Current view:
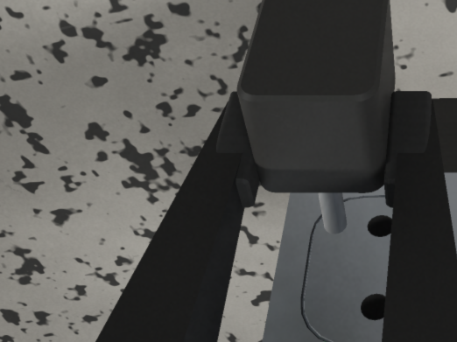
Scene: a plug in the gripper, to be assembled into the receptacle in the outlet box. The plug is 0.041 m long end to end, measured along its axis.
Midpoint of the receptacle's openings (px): x=378, y=264
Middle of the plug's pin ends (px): x=341, y=186
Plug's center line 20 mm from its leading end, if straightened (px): x=331, y=112
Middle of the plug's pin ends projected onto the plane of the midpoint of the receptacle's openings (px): x=345, y=218
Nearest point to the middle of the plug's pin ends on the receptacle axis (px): x=375, y=231
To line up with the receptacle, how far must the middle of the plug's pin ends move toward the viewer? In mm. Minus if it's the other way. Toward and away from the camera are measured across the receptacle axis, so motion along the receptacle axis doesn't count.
12.6
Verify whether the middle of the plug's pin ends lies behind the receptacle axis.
Yes
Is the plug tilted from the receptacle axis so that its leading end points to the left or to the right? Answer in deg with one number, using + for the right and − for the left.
1
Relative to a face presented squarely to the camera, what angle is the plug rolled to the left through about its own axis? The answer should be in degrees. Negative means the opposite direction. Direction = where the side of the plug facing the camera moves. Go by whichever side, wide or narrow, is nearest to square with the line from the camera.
13
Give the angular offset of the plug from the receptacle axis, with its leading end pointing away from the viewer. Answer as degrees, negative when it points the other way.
4
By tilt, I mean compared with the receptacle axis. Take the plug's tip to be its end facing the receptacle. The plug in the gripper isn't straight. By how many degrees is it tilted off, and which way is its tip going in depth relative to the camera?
4°, tip away from the camera
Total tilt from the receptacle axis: 4°
